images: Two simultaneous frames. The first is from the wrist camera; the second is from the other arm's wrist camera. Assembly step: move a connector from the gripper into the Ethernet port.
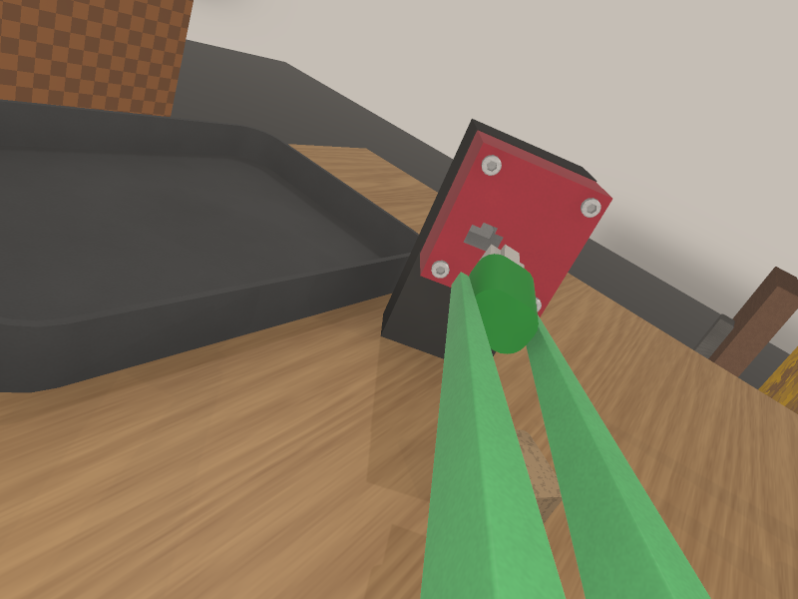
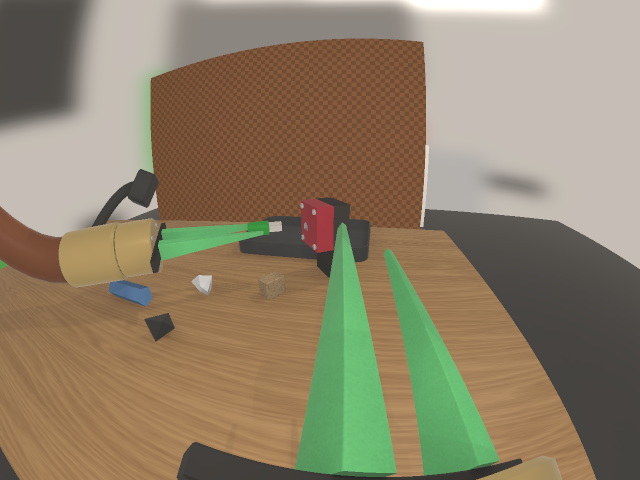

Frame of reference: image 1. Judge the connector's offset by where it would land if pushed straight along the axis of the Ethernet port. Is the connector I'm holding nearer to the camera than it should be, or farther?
It's nearer than it should be.
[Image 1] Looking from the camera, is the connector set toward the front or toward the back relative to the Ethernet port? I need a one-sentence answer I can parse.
It is set toward the front.
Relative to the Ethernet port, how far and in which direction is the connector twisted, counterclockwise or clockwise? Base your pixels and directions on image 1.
It's twisted 8° clockwise.
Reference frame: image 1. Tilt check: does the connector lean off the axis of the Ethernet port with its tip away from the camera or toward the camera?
Away
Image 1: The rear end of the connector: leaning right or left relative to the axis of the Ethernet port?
Left
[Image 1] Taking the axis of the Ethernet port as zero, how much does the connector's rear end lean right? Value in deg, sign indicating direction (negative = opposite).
-7
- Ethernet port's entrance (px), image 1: (483, 239)
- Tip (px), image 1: (501, 263)
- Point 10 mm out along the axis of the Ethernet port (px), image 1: (486, 250)
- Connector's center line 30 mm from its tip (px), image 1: (500, 305)
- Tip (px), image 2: (281, 226)
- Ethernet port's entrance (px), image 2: (305, 226)
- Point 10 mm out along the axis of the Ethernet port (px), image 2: (298, 228)
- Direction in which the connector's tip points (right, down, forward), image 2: [0.96, -0.10, 0.25]
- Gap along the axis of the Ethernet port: 30.4 mm
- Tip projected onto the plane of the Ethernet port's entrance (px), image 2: (305, 222)
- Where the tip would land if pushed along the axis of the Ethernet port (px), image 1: (489, 227)
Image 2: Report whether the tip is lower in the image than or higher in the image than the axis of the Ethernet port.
Higher
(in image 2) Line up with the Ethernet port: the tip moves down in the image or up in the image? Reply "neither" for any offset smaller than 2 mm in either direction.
Down
